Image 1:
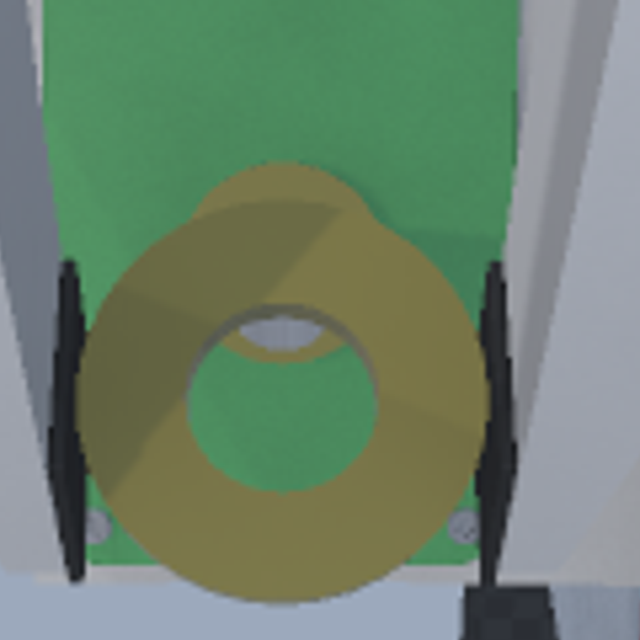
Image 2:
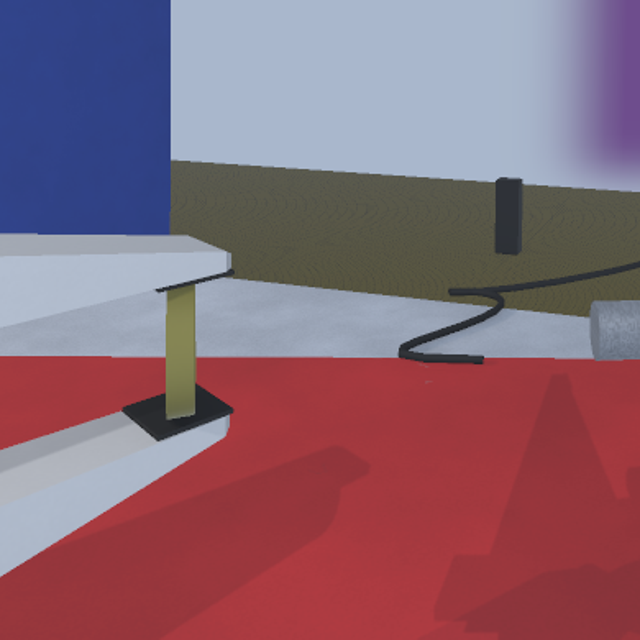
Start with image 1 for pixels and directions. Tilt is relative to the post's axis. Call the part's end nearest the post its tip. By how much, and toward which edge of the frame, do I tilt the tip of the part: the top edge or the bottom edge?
17° toward the top edge
